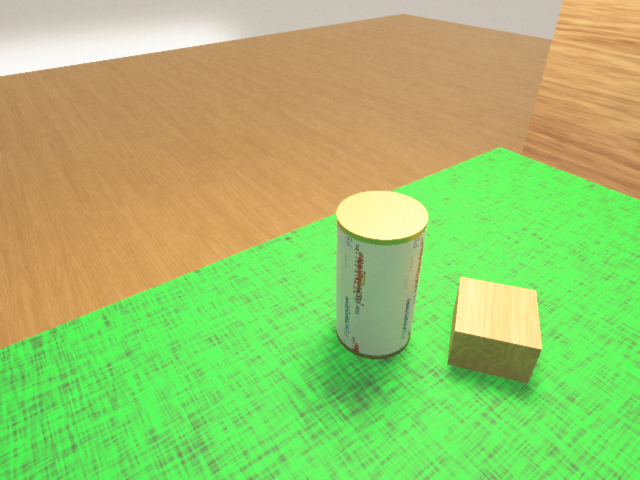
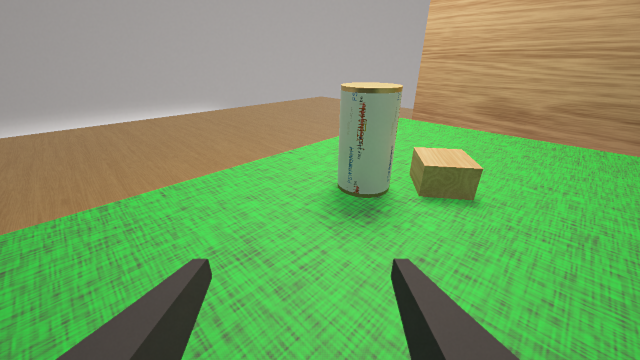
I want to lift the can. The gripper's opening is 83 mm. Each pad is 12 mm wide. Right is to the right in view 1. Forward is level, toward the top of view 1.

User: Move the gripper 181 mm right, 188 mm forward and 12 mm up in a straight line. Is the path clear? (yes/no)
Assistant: no
